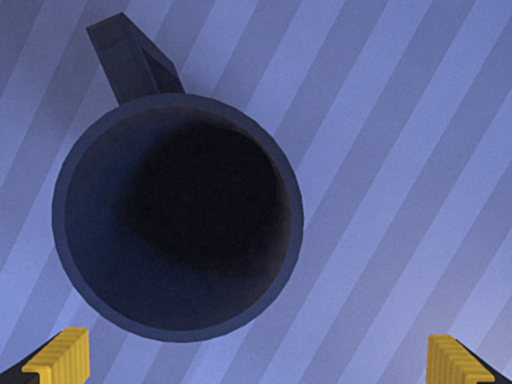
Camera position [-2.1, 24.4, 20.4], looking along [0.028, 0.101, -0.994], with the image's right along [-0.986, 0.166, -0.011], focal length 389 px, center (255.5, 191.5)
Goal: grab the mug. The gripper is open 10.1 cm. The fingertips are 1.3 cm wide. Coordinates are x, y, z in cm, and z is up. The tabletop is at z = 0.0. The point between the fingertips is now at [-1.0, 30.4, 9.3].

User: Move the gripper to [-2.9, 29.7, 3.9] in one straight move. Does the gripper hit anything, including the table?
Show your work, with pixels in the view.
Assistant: Path of the gripper's tip: [257, 355] to [298, 268]
Height above the table: 9.3 cm to 3.9 cm
After 3.2 cm, a finger hits the mug at [148, 277].
Answer: Yes.

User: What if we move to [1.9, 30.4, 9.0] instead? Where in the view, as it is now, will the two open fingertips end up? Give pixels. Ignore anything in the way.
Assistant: [1, 361] and [326, 368]

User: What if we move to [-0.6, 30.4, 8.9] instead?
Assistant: [83, 347] and [408, 353]
